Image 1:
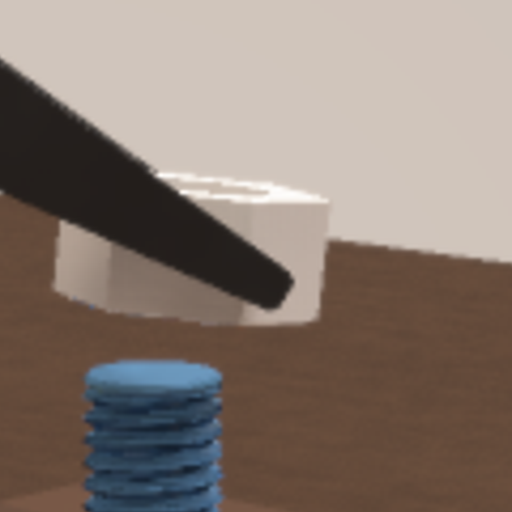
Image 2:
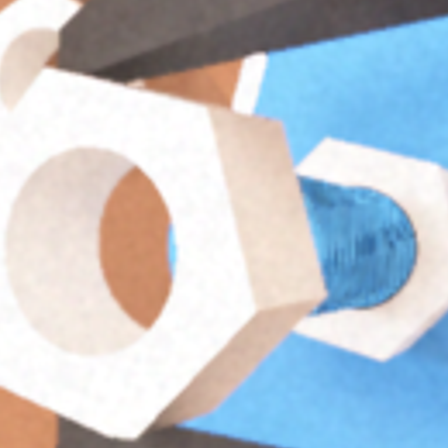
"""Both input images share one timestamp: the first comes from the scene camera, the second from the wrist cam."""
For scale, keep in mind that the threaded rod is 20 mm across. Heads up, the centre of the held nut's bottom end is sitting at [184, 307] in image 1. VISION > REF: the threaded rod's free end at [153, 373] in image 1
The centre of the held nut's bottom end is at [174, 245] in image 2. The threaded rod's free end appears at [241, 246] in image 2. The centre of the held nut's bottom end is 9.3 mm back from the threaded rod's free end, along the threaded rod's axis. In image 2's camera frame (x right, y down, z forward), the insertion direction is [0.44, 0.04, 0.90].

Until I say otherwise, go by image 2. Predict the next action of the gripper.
Swing the held nut's tail end 2 deg toward the top of the picture and 6 deg nearer to the camera, pivoting on its leading end. Move the held nut 0.0044 m nearer to the camera. Then guide it straight on.
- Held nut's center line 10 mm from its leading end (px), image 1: [192, 236]
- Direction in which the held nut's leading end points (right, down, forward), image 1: [-0.10, 0.98, 0.16]
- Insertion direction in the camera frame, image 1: [0.00, 0.98, 0.22]
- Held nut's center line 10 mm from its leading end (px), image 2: [125, 248]
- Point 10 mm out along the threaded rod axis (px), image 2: [208, 246]
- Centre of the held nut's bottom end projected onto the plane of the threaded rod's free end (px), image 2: [206, 245]
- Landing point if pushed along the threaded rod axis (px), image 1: [184, 372]
